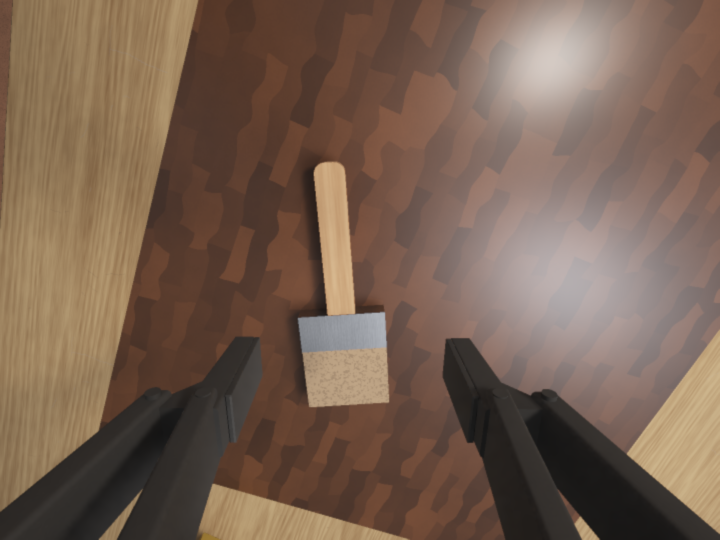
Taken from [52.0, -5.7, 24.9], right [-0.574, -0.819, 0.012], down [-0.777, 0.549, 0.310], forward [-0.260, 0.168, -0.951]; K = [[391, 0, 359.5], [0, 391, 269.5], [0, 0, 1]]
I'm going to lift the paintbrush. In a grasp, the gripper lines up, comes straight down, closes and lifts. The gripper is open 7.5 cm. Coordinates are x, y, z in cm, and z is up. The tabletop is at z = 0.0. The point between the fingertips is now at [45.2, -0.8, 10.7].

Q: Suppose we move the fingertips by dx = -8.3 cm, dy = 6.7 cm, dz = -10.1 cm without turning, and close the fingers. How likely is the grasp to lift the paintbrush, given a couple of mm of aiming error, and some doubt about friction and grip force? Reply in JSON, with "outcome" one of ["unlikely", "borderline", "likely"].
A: {"outcome": "unlikely"}
